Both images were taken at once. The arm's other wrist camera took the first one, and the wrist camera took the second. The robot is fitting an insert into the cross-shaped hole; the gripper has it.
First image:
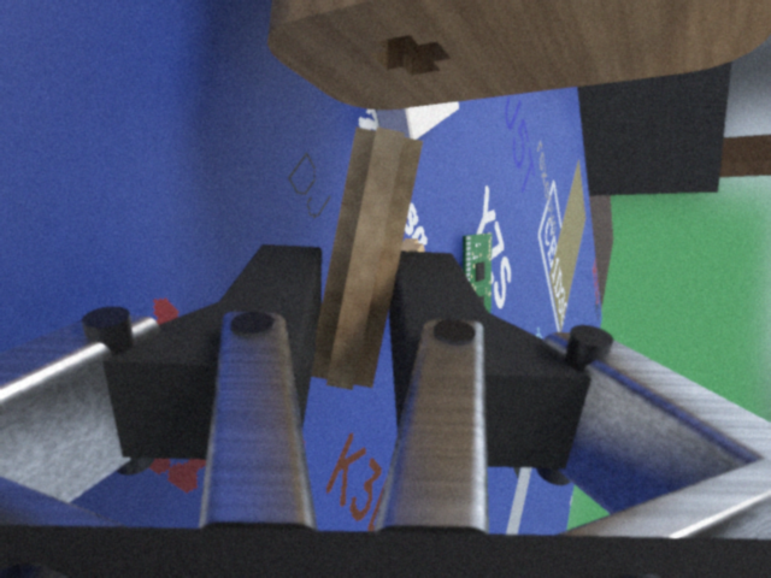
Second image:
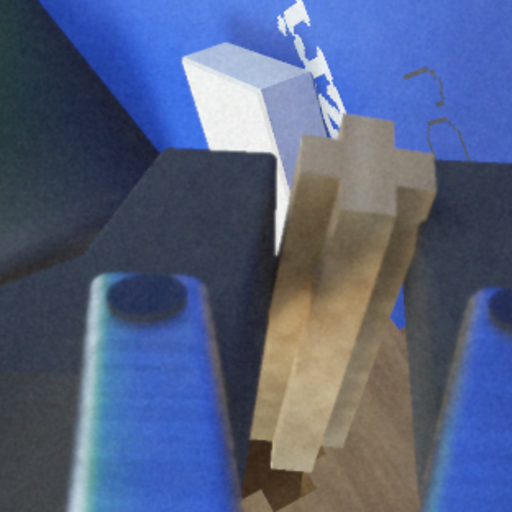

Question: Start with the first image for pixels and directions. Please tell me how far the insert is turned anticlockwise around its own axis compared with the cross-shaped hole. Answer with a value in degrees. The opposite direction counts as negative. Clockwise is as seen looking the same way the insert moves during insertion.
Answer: -33
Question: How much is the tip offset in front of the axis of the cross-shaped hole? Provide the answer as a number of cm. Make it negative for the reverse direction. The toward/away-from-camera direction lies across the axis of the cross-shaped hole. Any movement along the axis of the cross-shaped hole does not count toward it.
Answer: 0.2
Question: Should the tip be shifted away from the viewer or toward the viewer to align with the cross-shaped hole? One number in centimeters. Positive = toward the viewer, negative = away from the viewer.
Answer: -0.2
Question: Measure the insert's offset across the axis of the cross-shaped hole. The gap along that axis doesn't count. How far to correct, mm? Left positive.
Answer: -2 mm
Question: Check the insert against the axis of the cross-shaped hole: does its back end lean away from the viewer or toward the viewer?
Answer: Away
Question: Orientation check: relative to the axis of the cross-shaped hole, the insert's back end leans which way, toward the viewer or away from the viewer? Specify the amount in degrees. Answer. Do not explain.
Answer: Away, 8°
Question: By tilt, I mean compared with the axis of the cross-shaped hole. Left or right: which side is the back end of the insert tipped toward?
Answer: Left
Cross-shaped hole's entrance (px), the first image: (410, 56)
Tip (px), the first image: (389, 136)
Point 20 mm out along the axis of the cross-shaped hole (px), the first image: (398, 184)
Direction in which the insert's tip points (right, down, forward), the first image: [0.20, -0.98, -0.08]
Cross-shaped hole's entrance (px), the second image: (270, 457)
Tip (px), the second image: (293, 425)
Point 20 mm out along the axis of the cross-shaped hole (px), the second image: (274, 381)
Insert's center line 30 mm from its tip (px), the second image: (349, 229)
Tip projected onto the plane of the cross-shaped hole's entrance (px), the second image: (289, 471)
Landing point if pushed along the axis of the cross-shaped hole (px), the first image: (397, 49)
